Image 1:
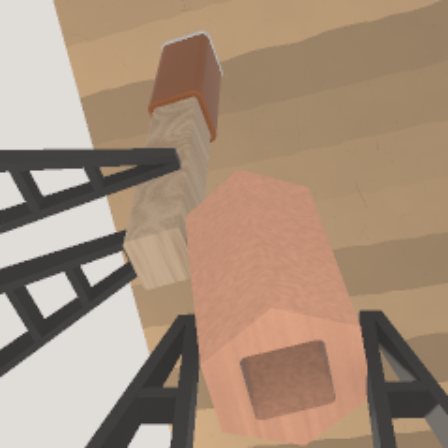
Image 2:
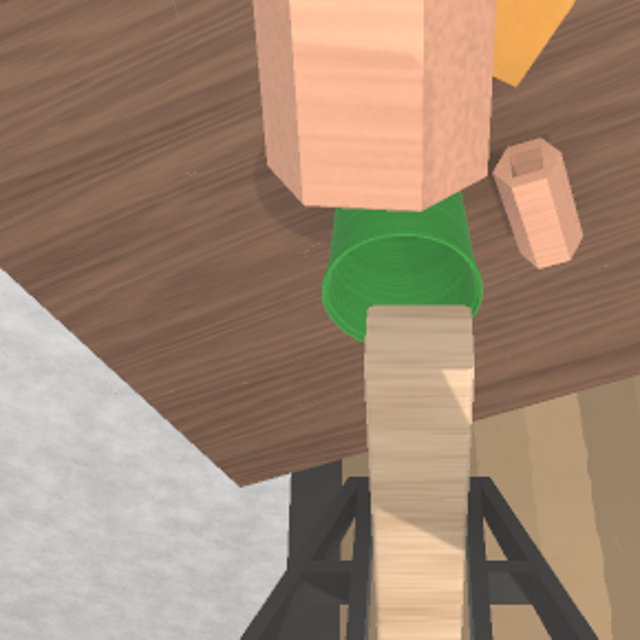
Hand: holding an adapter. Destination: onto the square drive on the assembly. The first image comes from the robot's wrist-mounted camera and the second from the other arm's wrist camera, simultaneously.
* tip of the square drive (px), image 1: (161,259)
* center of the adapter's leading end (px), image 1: (254,232)
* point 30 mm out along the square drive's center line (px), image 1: (147,346)
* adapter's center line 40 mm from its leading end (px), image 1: (282,354)
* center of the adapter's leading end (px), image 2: (376,172)
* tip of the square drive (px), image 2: (419,336)
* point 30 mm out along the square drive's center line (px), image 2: (419,79)
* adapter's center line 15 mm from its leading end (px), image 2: (374,45)
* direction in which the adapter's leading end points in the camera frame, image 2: [-0.01, 0.77, 0.64]
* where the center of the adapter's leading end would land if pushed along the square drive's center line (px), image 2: (378,237)
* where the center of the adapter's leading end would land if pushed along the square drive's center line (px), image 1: (254,210)
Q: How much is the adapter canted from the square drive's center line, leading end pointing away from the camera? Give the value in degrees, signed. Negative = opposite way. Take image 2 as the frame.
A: -7
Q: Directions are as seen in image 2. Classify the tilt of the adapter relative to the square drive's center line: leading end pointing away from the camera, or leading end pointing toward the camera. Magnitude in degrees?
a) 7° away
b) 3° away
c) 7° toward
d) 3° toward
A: c
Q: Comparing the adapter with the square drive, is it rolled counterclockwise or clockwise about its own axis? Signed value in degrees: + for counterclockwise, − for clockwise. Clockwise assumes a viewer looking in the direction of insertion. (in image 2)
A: -6
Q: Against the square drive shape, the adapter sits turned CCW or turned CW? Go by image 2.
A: CW
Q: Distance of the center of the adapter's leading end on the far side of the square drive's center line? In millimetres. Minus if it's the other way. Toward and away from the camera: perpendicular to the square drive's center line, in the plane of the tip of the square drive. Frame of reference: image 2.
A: +22.7
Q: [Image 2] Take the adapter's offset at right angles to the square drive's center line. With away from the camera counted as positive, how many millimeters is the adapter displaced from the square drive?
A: 22.7 mm
